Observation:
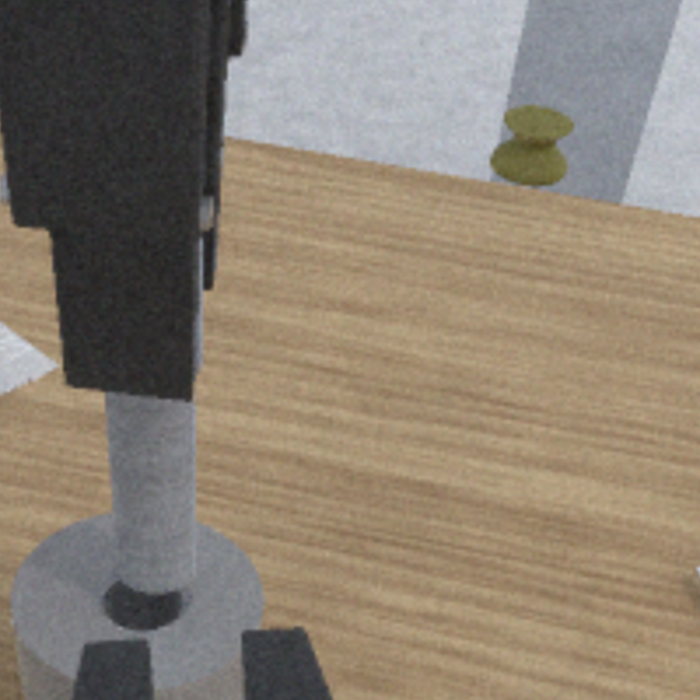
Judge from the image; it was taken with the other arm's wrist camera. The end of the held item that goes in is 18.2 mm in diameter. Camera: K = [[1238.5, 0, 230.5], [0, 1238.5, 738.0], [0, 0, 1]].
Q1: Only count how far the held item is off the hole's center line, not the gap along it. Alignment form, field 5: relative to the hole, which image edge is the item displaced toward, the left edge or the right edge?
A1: Right edge
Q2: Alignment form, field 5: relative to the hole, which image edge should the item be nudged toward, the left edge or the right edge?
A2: Left edge
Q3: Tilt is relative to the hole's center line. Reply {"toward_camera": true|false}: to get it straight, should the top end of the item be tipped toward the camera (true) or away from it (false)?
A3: {"toward_camera": true}
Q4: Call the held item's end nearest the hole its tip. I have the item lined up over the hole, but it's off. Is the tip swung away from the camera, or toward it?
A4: Toward the camera.
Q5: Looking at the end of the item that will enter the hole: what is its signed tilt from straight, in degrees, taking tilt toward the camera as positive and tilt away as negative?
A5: 3.6°
